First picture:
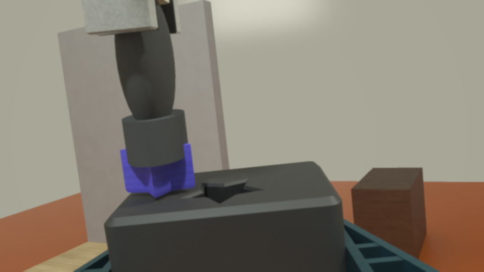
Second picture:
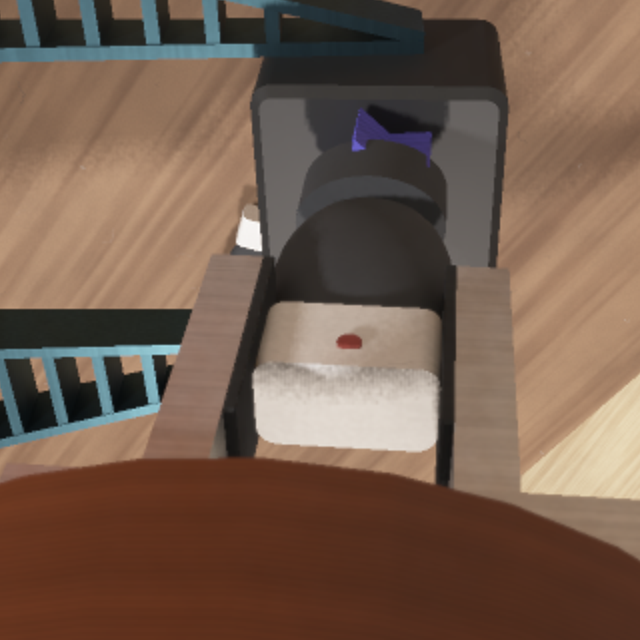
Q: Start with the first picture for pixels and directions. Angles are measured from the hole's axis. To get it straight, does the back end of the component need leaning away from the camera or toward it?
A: Away from the camera

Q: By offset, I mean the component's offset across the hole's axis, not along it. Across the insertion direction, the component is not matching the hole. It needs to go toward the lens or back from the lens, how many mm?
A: Toward the lens, 6.5 mm.

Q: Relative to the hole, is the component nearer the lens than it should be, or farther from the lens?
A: Farther

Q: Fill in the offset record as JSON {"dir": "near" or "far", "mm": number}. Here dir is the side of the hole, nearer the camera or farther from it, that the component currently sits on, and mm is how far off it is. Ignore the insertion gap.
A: {"dir": "far", "mm": 6.5}

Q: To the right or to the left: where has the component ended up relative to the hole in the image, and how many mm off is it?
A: To the left, 14.4 mm

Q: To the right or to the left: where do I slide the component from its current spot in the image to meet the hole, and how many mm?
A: To the right, 14.4 mm

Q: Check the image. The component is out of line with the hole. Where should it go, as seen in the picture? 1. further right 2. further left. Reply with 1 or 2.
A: 1
